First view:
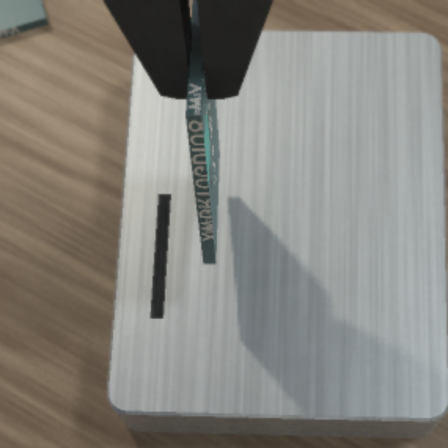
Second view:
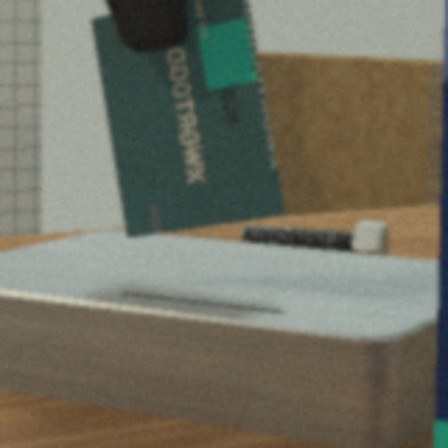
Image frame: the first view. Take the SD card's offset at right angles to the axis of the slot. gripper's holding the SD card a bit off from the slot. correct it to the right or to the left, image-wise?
to the left

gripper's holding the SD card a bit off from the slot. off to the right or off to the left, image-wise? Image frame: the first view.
to the right

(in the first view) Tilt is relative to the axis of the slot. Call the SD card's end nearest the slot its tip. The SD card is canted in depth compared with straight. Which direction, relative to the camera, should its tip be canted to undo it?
Away from the camera

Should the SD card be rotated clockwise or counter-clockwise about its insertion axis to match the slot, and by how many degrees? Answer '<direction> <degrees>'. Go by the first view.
clockwise 2

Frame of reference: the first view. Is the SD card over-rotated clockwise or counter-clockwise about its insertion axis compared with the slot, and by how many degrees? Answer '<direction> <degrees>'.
counter-clockwise 2

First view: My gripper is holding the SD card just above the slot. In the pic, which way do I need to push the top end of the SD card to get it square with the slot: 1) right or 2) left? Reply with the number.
2

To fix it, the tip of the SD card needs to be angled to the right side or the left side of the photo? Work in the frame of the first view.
It needs to be angled to the right side.

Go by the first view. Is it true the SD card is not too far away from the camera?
No

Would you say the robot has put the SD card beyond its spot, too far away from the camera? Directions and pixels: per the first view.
Yes
